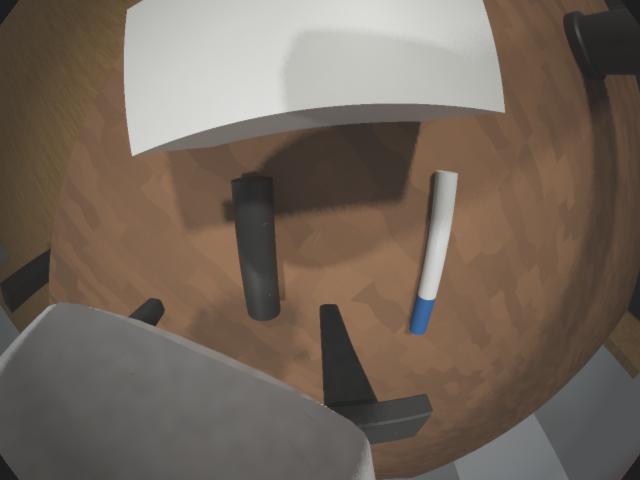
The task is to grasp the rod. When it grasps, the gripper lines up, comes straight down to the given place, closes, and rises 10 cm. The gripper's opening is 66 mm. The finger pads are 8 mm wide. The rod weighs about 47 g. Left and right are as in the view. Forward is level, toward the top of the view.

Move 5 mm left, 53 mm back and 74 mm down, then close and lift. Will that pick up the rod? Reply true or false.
true

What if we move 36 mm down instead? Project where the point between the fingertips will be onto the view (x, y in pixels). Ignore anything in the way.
(252, 265)

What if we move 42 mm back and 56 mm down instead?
(267, 307)

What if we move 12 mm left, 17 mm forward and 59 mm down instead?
(237, 220)

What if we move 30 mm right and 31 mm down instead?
(310, 271)

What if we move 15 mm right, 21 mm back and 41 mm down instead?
(285, 294)

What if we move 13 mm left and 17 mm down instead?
(215, 285)

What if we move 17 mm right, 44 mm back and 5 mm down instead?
(286, 370)

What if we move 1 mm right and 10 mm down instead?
(242, 296)
